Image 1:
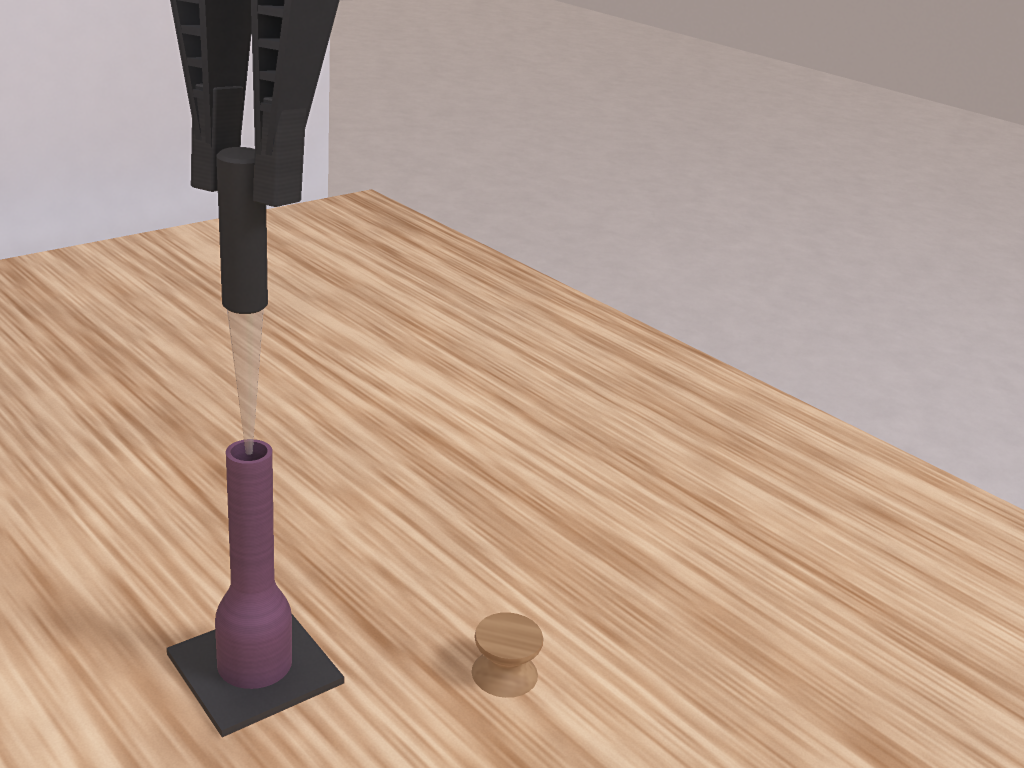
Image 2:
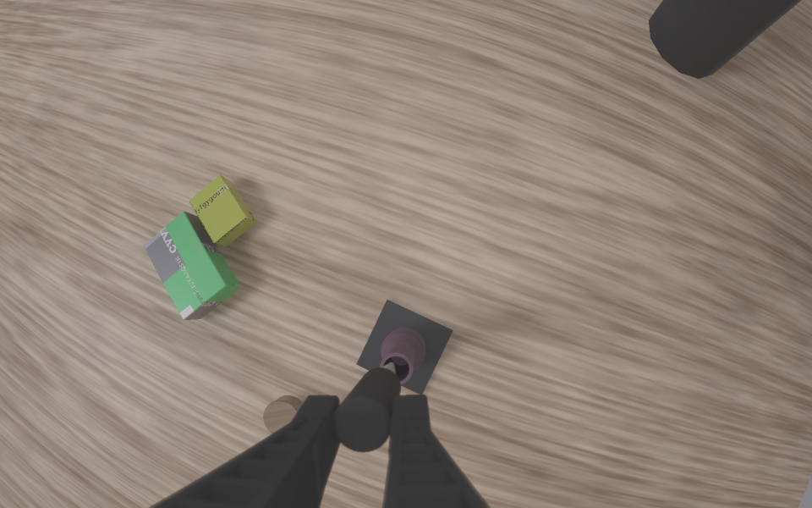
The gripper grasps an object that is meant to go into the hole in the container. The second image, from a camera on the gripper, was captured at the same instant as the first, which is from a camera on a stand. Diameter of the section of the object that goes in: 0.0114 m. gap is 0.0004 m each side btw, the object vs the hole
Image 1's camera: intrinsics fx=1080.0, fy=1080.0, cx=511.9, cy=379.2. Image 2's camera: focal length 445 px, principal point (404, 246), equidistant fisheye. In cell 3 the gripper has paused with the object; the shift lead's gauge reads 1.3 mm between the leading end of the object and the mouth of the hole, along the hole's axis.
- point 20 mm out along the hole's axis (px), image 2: (393, 376)
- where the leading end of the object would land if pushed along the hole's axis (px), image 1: (249, 455)
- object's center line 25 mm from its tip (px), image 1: (247, 387)
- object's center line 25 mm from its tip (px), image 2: (387, 373)
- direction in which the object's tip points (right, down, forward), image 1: [-0.09, 0.88, 0.47]
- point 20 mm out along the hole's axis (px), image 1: (247, 400)
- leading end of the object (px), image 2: (391, 364)
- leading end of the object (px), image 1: (249, 452)
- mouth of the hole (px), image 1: (249, 451)
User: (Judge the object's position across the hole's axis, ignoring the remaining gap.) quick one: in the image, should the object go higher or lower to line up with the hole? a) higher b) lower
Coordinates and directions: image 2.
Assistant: b
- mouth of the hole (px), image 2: (396, 369)
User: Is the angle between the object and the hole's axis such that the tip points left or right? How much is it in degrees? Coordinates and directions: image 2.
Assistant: 0°
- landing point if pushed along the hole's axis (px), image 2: (391, 364)
